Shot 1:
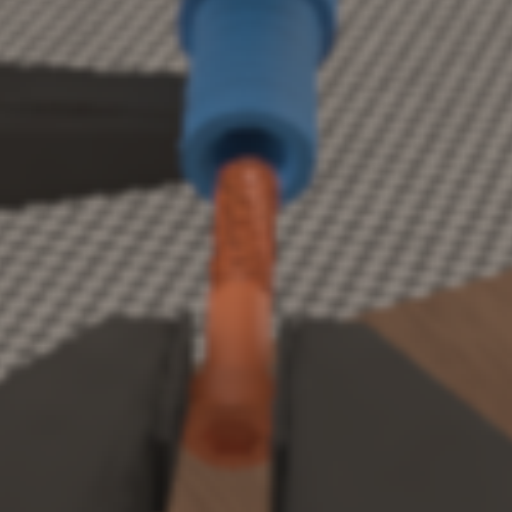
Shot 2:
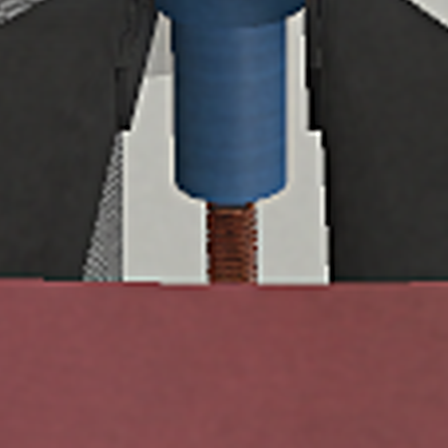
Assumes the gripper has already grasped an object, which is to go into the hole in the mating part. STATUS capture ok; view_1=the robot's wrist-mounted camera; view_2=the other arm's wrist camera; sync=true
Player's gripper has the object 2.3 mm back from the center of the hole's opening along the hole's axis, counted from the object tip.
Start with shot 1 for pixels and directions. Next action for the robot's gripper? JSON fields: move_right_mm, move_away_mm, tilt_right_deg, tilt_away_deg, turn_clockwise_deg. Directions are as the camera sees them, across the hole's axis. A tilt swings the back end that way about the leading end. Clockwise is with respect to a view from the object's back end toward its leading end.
{"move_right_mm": 0.0, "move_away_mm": 0.0, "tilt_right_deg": 0, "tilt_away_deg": 0, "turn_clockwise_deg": 0}
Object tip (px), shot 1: (248, 182)
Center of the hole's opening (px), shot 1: (248, 163)
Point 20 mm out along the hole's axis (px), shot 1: (239, 338)
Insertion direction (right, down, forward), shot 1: [0.01, -0.63, 0.77]
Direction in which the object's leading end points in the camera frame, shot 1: [0.02, -0.63, 0.77]
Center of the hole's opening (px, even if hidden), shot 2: (231, 179)
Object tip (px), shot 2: (231, 200)
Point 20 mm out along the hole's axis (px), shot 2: (233, 357)
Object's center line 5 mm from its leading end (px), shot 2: (231, 247)
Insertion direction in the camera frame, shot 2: [0.00, -0.97, -0.25]
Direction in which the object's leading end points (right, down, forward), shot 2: [0.00, -0.97, -0.24]
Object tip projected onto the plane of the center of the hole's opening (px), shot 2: (230, 179)
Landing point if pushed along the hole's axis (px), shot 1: (249, 163)
